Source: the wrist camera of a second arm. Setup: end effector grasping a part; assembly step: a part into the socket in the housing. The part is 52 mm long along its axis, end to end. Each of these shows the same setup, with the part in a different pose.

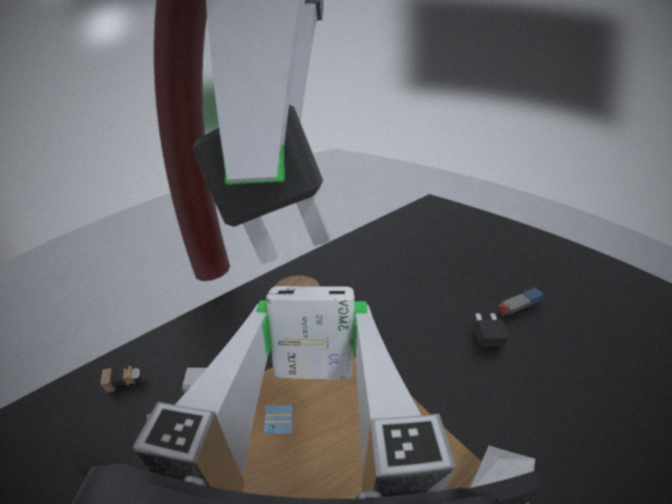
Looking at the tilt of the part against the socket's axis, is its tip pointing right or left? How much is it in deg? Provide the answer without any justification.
21 deg right
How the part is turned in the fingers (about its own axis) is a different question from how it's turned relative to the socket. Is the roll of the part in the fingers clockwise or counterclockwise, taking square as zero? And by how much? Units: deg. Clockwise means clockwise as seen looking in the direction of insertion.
7 deg clockwise
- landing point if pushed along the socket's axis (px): (297, 303)
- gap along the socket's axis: 20.9 mm

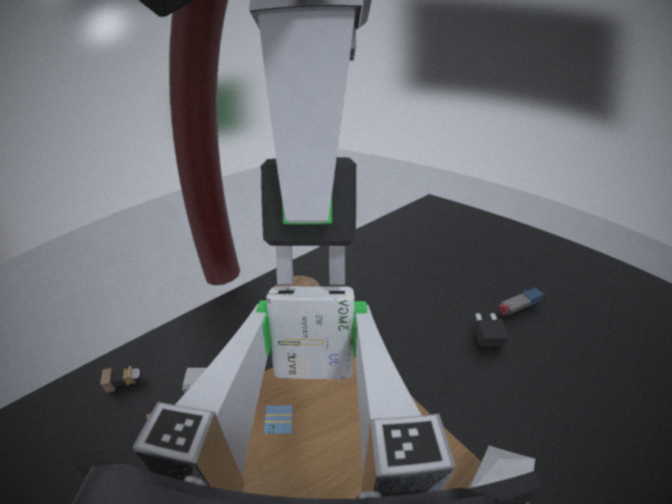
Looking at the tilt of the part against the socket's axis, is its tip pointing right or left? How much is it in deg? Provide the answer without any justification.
0 deg
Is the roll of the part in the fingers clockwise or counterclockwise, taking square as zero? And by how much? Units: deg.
0 deg
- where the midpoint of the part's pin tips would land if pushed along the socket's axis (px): (311, 292)
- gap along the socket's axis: 3.9 mm

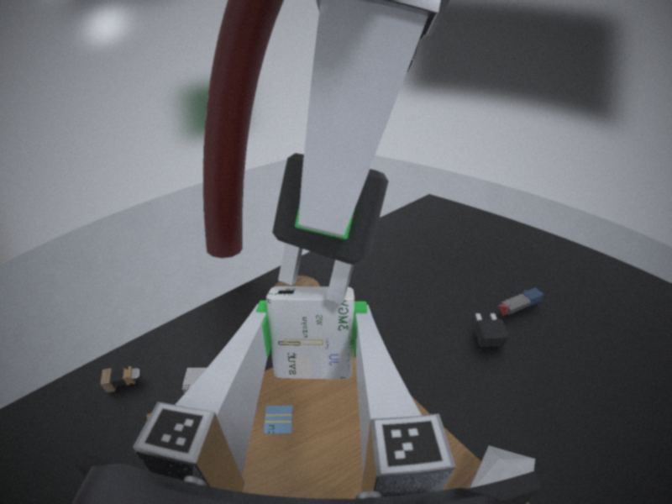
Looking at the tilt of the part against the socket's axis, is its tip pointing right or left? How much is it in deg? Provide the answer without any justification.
13 deg left
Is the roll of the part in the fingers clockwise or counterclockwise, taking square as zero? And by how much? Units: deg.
17 deg clockwise
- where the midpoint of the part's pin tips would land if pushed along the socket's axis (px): (310, 298)
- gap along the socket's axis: 3.2 mm

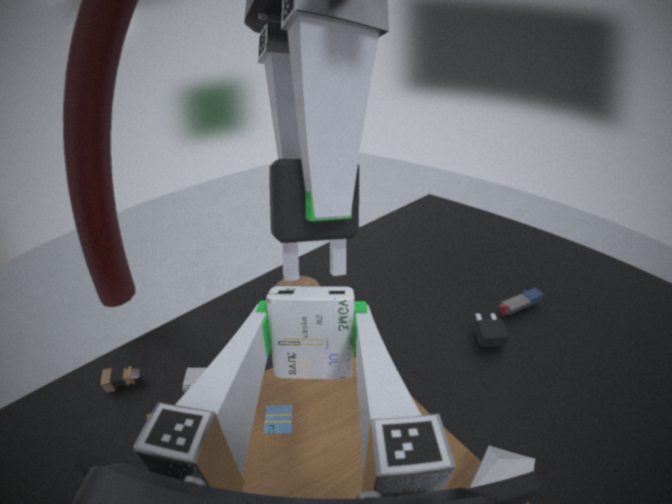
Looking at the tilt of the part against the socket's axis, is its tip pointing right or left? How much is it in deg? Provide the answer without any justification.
0 deg
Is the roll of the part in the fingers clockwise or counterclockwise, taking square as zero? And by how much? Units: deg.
8 deg clockwise
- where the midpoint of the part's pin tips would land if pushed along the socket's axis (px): (315, 285)
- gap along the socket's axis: 4.0 mm

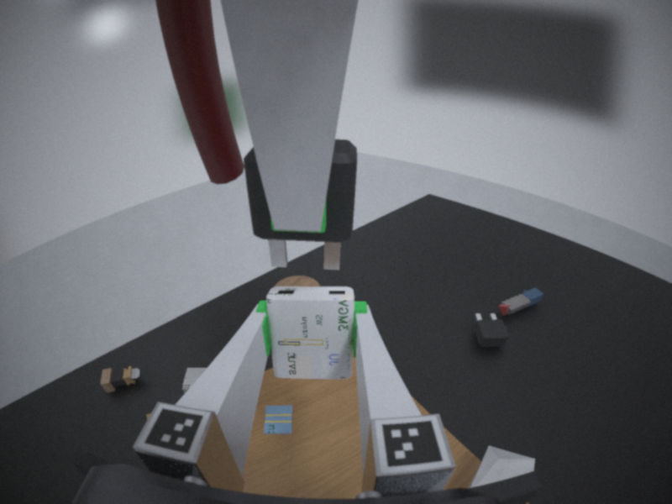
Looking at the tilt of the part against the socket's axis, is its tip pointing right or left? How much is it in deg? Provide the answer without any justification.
1 deg right
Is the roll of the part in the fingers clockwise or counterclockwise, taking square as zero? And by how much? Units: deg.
0 deg
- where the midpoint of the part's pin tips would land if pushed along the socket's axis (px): (306, 292)
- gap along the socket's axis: 11.8 mm

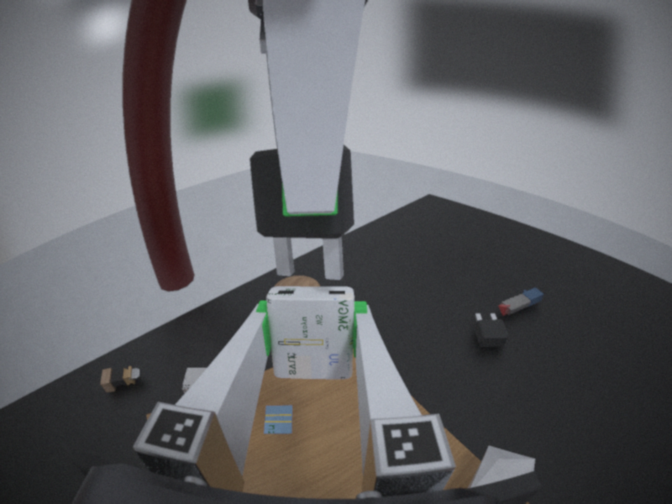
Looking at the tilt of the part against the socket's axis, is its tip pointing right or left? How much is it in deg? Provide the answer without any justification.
4 deg right
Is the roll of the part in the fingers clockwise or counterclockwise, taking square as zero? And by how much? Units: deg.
30 deg clockwise
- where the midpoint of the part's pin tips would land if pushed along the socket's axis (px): (310, 294)
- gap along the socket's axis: 8.2 mm
